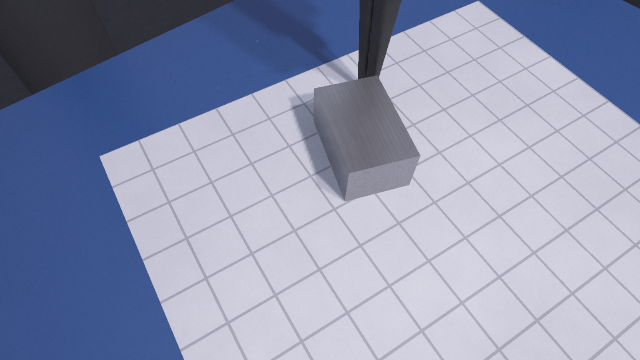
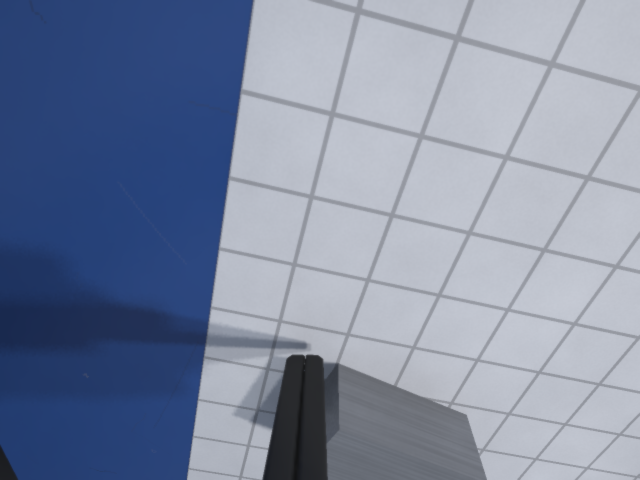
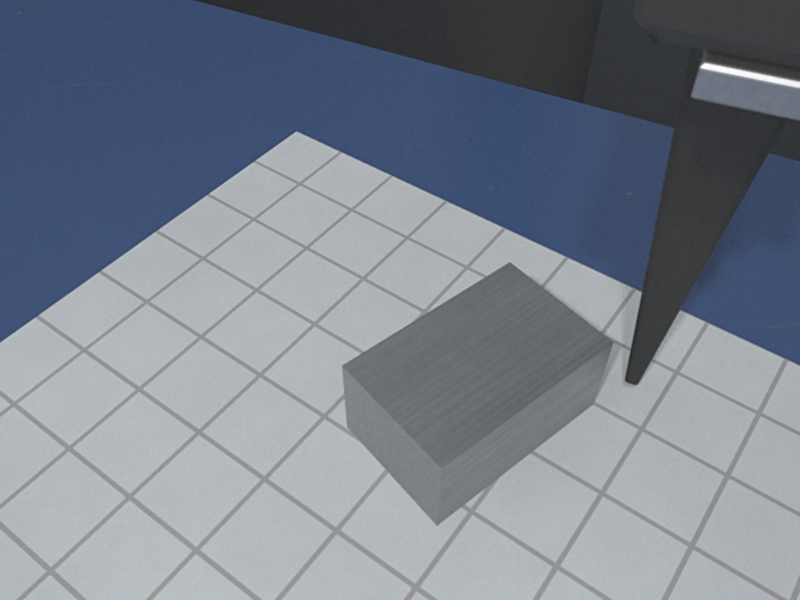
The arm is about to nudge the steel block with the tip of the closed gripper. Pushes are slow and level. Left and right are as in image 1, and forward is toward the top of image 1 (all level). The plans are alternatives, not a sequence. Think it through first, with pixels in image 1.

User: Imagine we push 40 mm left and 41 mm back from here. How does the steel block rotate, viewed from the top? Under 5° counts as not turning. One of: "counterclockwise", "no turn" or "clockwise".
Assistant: Center of mass: (361, 136)
Path: (366, 86) to (306, 132)
Looking along the push, its line passes 30 mm right of the center of mass.
Pushing on the right turns it counterclockwise.
Answer: counterclockwise

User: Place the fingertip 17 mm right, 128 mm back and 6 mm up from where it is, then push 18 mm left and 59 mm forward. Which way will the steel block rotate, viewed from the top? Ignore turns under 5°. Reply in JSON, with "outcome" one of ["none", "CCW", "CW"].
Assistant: Center of mass: (361, 136)
Path: (416, 263) to (371, 164)
The line of the push goes through the center of mass.
That leaves almost no lever to turn it.
Answer: {"outcome": "none"}

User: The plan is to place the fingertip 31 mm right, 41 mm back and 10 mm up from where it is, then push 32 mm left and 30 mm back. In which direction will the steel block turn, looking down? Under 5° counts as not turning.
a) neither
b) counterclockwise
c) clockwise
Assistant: Center of mass: (361, 136)
Path: (423, 123) to (374, 163)
Looking along the push, its line passes 19 mm left of the center of mass.
Pushing on the left turns it clockwise.
Answer: c

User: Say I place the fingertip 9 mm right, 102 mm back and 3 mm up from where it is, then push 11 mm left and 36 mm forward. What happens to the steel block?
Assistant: Center of mass: (361, 136)
Path: (396, 219) to (370, 164)
The line of the push goes through the center of mass.
That leaves almost no lever to turn it.
Answer: It slides along with almost no turn.
